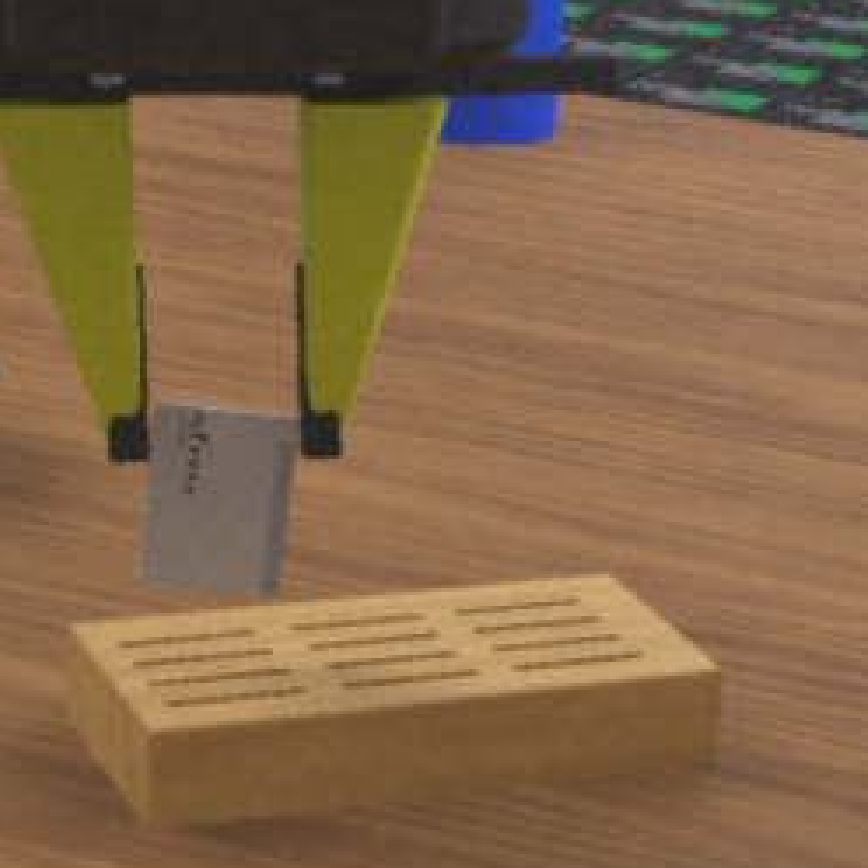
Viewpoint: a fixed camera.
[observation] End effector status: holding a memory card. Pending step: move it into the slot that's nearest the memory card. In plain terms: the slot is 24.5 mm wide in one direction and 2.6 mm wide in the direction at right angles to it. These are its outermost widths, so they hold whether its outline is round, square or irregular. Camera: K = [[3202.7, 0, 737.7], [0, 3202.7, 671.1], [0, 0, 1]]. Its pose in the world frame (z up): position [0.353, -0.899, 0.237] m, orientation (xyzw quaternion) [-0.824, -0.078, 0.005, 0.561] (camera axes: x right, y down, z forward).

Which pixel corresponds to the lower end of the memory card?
(207, 588)

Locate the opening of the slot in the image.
(203, 657)

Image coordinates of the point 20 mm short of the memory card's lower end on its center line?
(220, 477)

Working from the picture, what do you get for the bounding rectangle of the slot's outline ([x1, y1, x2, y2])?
[131, 648, 274, 667]

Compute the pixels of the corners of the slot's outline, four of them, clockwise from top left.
(131, 661), (269, 648), (274, 653), (136, 667)

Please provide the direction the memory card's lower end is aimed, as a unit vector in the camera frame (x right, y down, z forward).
[-0.17, 0.93, 0.33]

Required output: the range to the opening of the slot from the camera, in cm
55.7 cm

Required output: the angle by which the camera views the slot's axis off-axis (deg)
68.0

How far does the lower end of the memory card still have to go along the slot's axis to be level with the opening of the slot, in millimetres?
11.8 mm

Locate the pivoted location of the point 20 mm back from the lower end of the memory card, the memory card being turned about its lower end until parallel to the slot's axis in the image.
(209, 477)

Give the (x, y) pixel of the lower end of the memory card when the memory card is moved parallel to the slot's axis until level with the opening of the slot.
(206, 652)

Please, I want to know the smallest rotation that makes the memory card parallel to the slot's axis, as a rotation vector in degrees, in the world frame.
[3, -5, 0]

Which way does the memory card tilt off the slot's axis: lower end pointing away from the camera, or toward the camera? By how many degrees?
1.6 degrees toward

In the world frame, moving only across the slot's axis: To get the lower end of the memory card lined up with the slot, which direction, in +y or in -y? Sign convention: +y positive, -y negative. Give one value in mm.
-2.5

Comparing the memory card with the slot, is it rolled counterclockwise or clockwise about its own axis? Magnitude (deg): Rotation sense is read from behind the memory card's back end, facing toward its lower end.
15.7 degrees clockwise

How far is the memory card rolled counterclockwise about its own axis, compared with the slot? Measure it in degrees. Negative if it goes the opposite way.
-15.7

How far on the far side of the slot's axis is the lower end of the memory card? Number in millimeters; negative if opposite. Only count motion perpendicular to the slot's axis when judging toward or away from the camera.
2.5

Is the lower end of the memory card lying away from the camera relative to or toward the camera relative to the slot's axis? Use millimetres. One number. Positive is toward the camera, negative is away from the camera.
-2.5

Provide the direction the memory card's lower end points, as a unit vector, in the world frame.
[-0.08, -0.05, -1.00]

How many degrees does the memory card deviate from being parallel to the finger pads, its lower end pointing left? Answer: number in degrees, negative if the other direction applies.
7.9

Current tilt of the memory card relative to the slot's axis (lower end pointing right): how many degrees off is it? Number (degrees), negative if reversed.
-5.3

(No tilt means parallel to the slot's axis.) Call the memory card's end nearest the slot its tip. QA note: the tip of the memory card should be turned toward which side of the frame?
Right
